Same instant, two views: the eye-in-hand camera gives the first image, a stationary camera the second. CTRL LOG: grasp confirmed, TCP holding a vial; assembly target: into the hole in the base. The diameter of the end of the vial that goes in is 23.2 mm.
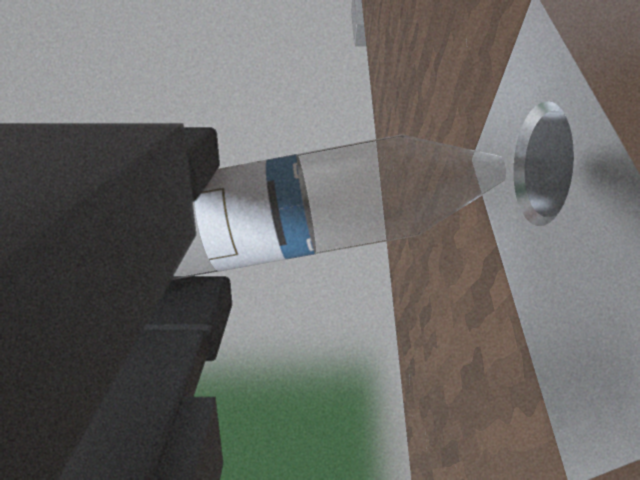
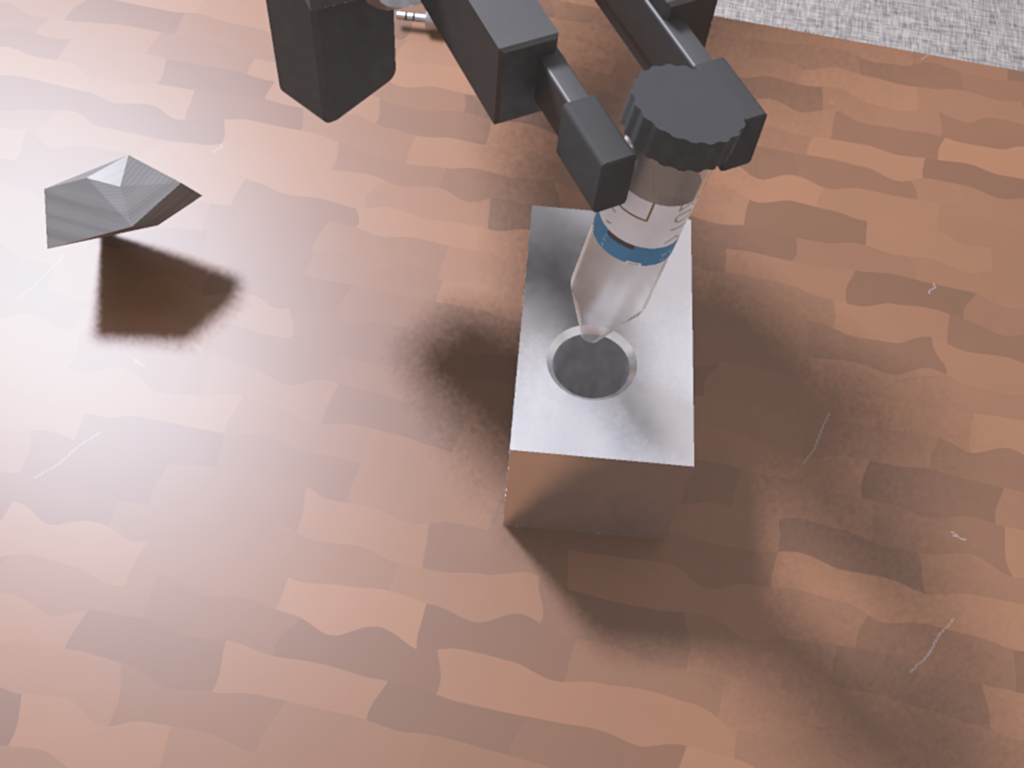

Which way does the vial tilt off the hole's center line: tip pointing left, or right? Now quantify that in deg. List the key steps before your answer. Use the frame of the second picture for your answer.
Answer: Tip at [590, 335]
50 mm back along its center line: [639, 219]
If it were straight, that would be at [610, 227]
The difference has a component of 27.2 px right
At about 3.75 px/mm, that's 27.2 / 3.75 = 7.3 mm
Its tail end leans asin(7.3 / 50) = 8° that way, so its tip points left
Answer: 8° left
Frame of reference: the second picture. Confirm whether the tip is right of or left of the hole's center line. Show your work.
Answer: Tip at [590, 335], hole at [591, 361]
Gap along the axis ≈ 10.3 mm
Pushed straight in, it lands at [586, 354]
Its miss has a component of 6.4 px left
Scale that way ≈ 3.22 px/mm
Offset = 6.4 / 3.22 = 2.0 mm
Answer: left
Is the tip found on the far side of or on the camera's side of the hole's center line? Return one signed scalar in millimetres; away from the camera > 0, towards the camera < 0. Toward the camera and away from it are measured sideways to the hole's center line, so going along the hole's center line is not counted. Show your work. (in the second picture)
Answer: The second picture: tip at [590, 335], hole at [591, 361]
The first picture: tip at [501, 168], hole at [539, 165]
Let g be the gap along the axis, d the offset away from the second picture's camera, and s the offset to the right in the second picture
s ≈ -2.0 mm
In the second picture it looks 7.9 mm out along the axis: 0.56 g + 0.83 d = 7.9
In the first picture it looks 7.9 mm out along the axis: 0.9 g - 0.27 d + 0.35 s = 7.9
Solving: g = 10.3 mm, d = 2.6 mm
Answer: 2.6
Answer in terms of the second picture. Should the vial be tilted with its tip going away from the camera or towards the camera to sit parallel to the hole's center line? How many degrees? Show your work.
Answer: If it were straight, the vial would be seen about 36° from end-on
It's seen about 42° from end-on
Its tail end leans 42 - 36 = 6° away from the camera, so its tip points towards the camera
Answer: 6° away
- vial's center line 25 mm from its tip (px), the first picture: [390, 189]
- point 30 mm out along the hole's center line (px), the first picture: [410, 166]
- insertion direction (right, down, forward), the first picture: [1.00, -0.01, 0.03]
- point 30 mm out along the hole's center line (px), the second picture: [603, 304]
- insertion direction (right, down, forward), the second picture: [-0.05, 0.54, 0.84]
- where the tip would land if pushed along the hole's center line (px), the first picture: [546, 168]
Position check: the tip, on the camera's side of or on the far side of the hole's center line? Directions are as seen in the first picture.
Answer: camera's side
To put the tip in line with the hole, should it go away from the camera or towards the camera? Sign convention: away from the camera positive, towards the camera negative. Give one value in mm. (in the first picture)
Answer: 3.1
